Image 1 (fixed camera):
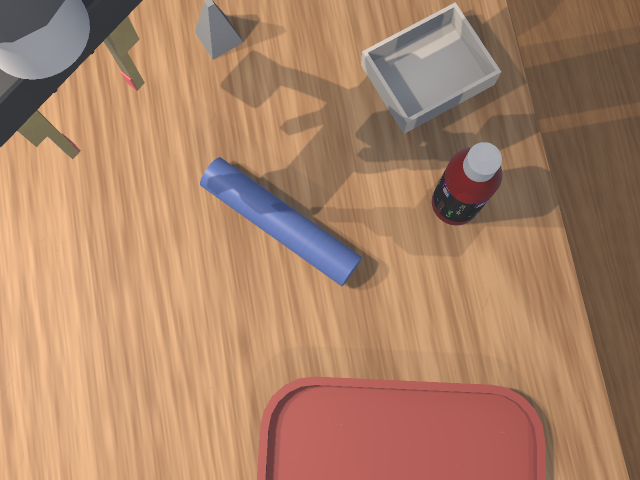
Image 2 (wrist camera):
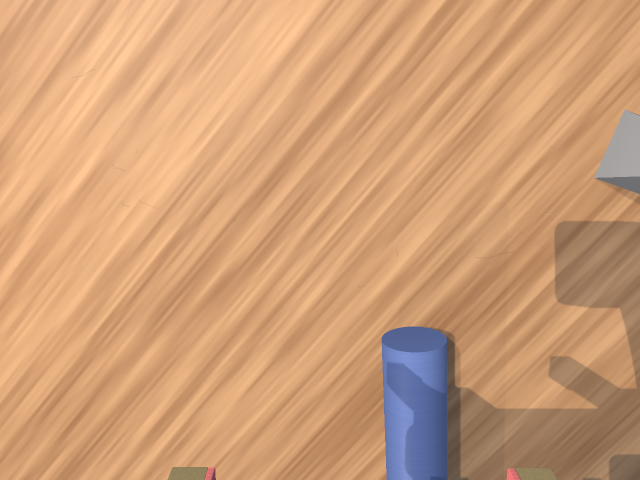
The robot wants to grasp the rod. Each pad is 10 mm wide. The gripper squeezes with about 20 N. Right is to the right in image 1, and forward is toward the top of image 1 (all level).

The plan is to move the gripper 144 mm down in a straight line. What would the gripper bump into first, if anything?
Nothing
